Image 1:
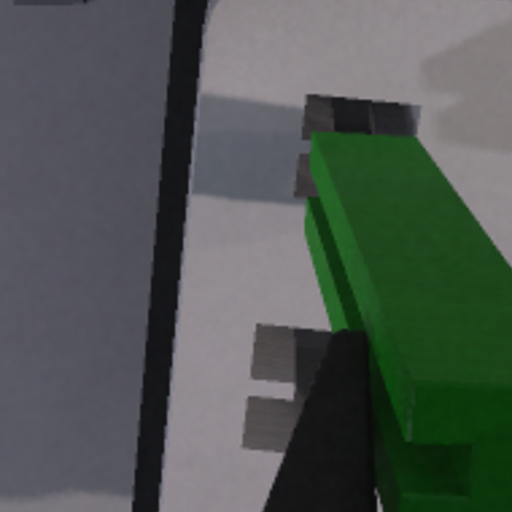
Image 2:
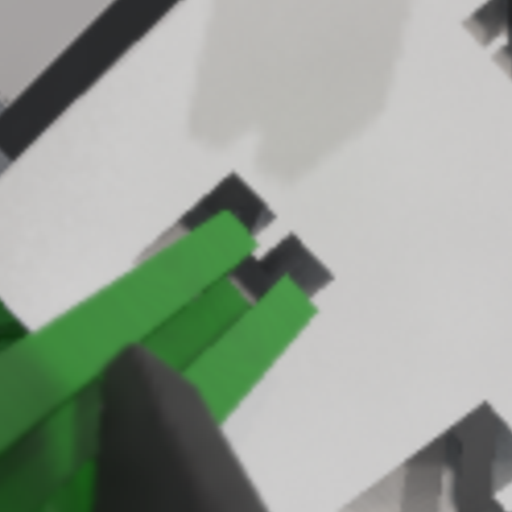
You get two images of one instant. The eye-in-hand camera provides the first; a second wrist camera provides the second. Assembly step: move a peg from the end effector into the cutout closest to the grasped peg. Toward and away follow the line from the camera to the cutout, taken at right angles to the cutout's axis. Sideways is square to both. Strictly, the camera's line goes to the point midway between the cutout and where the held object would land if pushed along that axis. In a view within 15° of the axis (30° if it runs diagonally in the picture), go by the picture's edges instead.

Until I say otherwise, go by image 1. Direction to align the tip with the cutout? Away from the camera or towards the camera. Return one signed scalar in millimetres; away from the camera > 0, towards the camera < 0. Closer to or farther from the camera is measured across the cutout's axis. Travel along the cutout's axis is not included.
-1.1
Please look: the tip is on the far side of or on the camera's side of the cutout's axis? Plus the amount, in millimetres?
Far side, 1.1 mm
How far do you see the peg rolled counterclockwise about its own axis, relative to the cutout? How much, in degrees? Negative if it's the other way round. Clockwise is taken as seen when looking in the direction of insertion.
1.6
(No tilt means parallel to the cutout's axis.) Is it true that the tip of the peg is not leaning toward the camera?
Yes
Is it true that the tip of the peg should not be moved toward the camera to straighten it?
No
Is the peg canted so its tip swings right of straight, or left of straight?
Left
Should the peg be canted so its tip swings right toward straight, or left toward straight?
Right
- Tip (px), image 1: (359, 184)
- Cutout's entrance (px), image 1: (356, 152)
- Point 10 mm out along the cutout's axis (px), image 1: (361, 181)
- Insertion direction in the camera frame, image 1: [0.03, -0.31, 0.95]
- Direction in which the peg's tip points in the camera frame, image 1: [-0.04, -0.17, 0.99]
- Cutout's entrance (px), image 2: (231, 269)
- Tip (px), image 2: (226, 302)
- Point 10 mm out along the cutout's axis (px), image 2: (216, 300)
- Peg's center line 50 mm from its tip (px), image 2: (79, 431)
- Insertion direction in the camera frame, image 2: [0.21, -0.43, 0.88]
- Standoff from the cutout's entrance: 8.5 mm
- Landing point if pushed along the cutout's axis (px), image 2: (238, 276)
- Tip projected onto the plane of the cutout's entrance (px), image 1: (355, 159)
